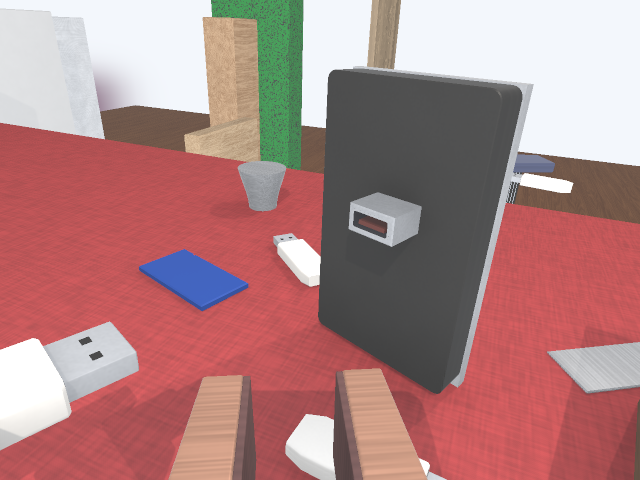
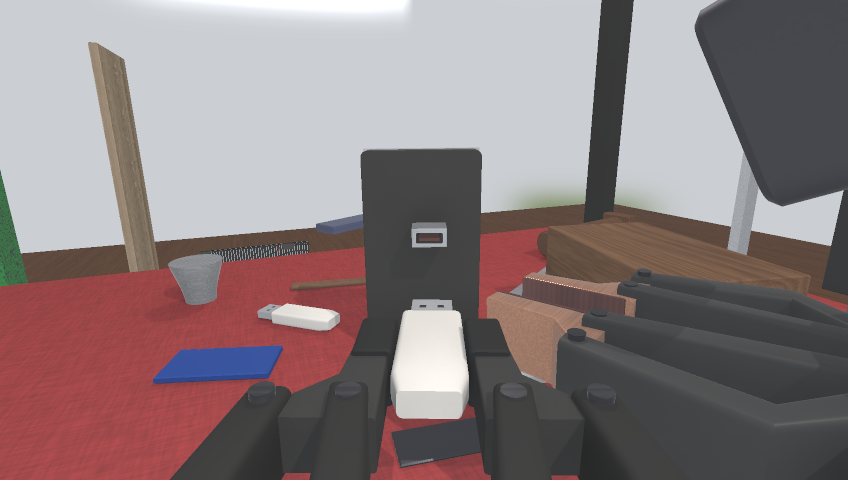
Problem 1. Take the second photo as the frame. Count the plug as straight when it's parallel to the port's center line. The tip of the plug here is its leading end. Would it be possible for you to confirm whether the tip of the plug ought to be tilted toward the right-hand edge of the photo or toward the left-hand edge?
It ought to be tilted toward the left-hand edge.

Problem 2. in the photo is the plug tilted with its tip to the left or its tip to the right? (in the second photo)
right

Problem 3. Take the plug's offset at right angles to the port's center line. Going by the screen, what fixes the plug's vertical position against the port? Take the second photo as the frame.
Bring it higher

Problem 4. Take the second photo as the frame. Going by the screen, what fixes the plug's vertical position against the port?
Bring it higher
